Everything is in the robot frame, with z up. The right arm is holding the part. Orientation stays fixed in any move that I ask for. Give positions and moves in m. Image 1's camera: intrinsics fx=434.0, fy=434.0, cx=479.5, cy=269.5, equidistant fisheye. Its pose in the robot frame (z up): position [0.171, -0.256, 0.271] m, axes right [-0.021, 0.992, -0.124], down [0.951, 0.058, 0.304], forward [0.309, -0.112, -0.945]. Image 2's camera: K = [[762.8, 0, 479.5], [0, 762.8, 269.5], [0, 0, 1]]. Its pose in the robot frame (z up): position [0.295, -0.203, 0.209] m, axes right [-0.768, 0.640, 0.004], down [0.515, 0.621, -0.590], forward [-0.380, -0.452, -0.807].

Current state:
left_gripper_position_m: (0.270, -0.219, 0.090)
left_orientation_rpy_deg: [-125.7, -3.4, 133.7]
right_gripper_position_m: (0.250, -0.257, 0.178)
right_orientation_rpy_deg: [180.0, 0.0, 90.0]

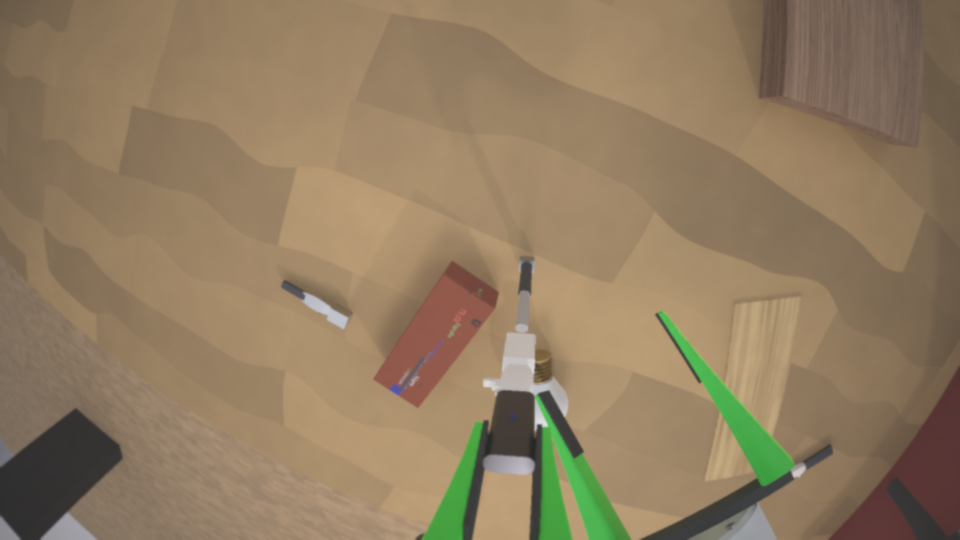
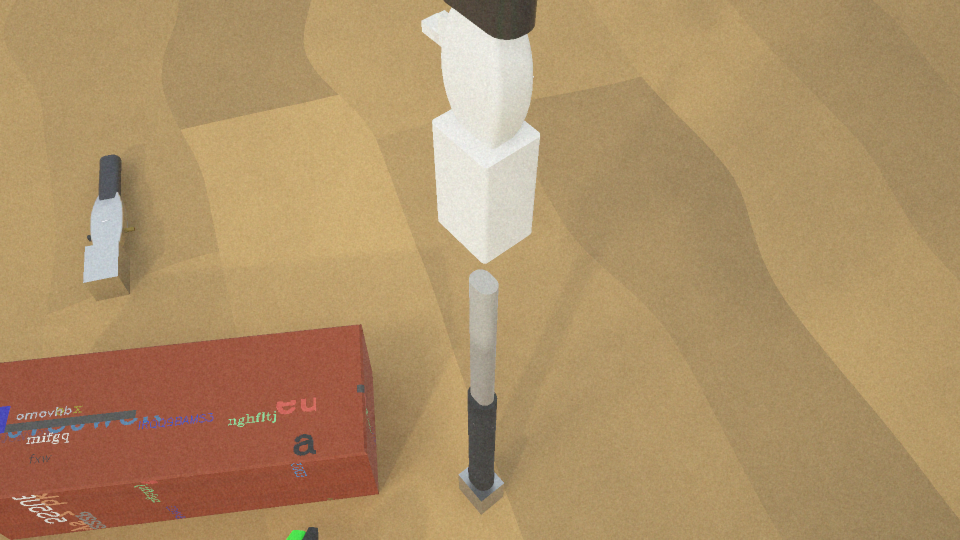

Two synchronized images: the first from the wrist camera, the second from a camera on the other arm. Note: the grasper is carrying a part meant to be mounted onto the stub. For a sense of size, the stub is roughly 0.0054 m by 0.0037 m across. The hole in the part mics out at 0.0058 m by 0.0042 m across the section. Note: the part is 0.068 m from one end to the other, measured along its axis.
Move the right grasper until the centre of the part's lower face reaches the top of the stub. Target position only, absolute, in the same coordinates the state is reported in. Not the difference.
(0.250, -0.257, 0.164)
